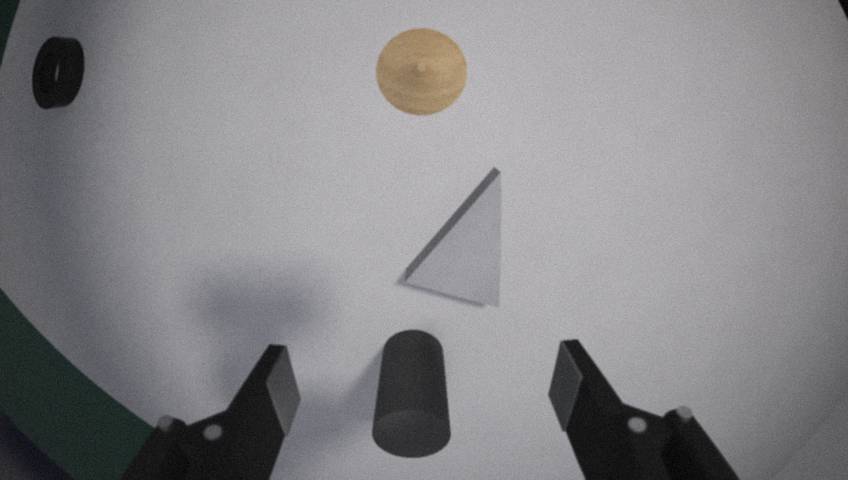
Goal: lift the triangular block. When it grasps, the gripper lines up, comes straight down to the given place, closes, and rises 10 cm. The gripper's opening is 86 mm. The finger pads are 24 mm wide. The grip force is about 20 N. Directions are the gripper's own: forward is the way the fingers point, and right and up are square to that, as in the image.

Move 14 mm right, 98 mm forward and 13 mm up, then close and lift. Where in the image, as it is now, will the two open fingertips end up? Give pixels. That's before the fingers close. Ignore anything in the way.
(367, 237) and (523, 234)

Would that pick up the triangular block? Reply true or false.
true
